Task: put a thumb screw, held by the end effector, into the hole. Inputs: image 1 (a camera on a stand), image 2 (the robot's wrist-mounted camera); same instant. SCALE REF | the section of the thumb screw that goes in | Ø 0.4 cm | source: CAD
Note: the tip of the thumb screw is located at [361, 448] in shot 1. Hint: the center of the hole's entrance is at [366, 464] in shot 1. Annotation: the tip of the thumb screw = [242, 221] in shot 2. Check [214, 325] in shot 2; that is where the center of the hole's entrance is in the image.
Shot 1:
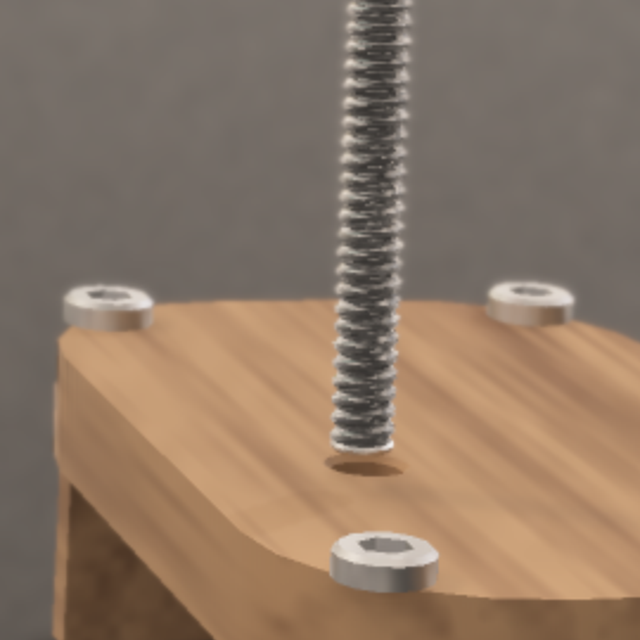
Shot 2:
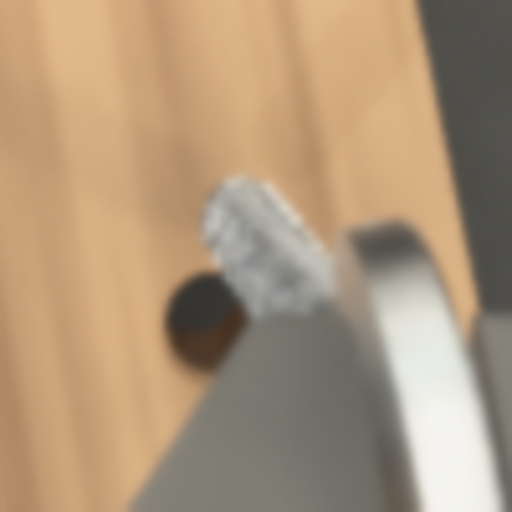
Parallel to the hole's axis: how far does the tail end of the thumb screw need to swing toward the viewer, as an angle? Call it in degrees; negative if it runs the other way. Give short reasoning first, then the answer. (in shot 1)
If it were straight, the thumb screw would be seen about 75° from end-on
It's seen about 74° from end-on
Its tail end leans 75 - 74 = 1° toward the viewer, so its tip points away from the viewer
So: -1
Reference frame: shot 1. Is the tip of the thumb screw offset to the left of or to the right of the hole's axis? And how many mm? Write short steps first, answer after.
Tip at [361, 448], hole at [366, 464]
Gap along the axis ≈ 2.4 mm
Pushed straight in, it lands at [359, 486]
Its miss has a component of 6.0 px to the left
Scale that way ≈ 16.45 px/mm
Offset = 6.0 / 16.45 = 0.4 mm
So: left, 0.4 mm
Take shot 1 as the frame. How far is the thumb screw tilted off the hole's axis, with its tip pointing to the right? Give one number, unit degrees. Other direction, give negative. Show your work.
Tip at [361, 448]
20 mm back along its center line: [374, 122]
If it were straight, that would be at [382, 121]
The difference has a component of 7.5 px to the left
At about 17.02 px/mm, that's 7.5 / 17.02 = 0.4 mm
Its tail end leans asin(0.4 / 20) = 1° that way, so its tip points to the right
So: 1
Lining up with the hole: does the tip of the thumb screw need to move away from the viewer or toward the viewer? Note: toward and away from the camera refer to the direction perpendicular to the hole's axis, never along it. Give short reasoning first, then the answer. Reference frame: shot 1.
Shot 1: tip at [361, 448], hole at [366, 464]
Shot 2: tip at [242, 221], hole at [214, 325]
Let g be the gap along the axis, d the offset away from shot 1's camera, and s the offset to the right in shot 1
s ≈ -0.4 mm
In shot 1 it looks 1.0 mm out along the axis: 0.97 g + 0.26 d = 1.0
In shot 2 it looks -3.3 mm out along the axis: 0.27 g + 0.81 d - 0.53 s = -3.3
Solving: g = 2.4 mm, d = -5.1 mm
So: away
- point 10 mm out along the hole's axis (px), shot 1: [376, 306]
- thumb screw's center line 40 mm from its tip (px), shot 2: [438, 490]
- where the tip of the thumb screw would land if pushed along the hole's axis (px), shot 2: [236, 209]
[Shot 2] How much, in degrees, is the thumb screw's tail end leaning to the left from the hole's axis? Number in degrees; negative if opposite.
-1
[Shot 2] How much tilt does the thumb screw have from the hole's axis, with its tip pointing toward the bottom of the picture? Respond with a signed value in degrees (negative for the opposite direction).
1
